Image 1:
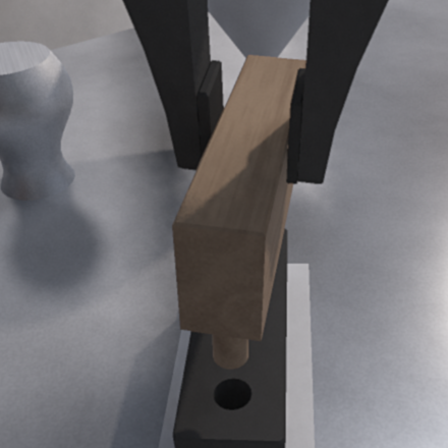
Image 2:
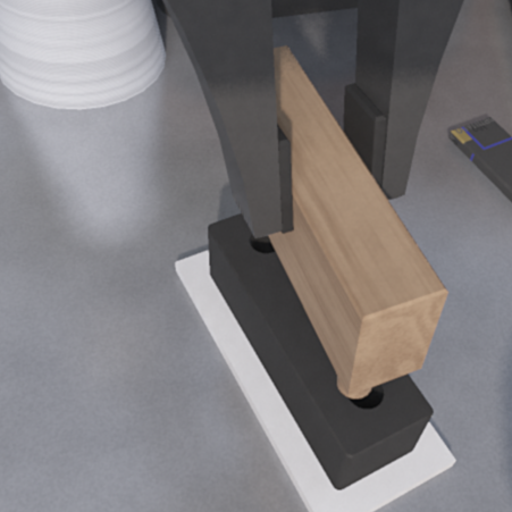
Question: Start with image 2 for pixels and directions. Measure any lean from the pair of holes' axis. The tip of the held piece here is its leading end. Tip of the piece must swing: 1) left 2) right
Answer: 1

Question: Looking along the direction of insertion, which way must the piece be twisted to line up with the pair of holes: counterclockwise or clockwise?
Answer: counterclockwise

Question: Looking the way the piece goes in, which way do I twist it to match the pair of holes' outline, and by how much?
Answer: Counterclockwise, 7°

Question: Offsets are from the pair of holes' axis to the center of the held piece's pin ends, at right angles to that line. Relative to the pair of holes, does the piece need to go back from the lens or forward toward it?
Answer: Back from the lens, 2.4 mm.

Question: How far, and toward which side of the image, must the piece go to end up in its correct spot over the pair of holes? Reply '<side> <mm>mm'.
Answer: right 1.2mm

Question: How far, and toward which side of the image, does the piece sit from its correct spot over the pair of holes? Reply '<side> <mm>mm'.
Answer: left 1.2mm
